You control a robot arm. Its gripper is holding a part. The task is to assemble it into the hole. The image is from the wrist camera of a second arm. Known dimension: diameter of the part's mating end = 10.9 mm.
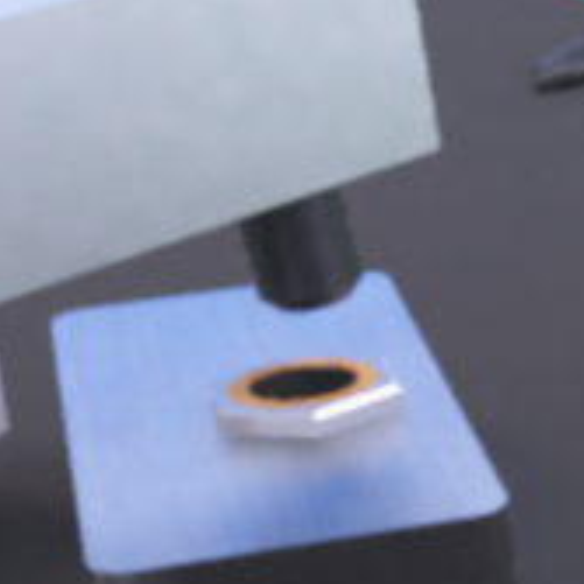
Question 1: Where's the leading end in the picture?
[315, 300]

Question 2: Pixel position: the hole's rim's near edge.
[305, 400]

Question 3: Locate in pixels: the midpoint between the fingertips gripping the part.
[275, 5]

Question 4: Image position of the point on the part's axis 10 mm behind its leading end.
[289, 205]

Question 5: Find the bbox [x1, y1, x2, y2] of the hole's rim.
[246, 365, 359, 401]

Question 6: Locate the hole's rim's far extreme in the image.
[301, 366]

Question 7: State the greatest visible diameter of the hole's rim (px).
113 px

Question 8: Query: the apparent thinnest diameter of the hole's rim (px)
34 px

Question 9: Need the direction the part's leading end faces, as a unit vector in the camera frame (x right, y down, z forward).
[0.17, 0.91, 0.38]

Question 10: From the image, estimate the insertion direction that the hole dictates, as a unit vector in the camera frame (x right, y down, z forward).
[0.05, 0.92, 0.39]

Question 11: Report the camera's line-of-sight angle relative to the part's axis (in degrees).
76 deg

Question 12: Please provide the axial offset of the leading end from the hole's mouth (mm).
7.9 mm

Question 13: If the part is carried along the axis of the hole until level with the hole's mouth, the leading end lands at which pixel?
[325, 375]

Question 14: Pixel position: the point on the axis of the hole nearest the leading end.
[292, 308]

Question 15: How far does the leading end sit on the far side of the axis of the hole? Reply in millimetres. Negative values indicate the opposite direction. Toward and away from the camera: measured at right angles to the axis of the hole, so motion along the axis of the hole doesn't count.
+1.7

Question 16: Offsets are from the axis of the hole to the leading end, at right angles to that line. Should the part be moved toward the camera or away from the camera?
toward the camera

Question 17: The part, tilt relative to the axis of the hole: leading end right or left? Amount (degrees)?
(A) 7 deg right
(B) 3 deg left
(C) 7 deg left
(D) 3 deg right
A
